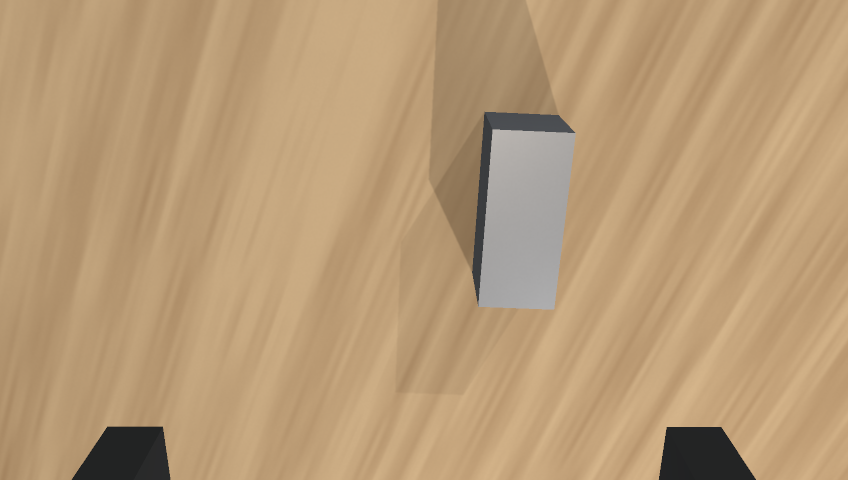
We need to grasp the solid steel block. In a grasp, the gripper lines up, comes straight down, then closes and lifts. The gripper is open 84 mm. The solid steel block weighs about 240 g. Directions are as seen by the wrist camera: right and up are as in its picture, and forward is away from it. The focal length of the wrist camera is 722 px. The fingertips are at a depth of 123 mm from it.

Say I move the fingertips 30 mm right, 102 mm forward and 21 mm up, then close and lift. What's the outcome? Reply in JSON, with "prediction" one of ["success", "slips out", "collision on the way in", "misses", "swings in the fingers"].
{"prediction": "success"}

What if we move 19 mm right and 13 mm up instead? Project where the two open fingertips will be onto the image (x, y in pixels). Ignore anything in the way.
(280, 372) and (771, 373)

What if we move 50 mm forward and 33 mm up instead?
(242, 253) and (592, 255)

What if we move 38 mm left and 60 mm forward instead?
(102, 382) and (435, 382)

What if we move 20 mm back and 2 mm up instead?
(120, 477) and (710, 477)

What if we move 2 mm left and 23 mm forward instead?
(201, 417) and (615, 418)
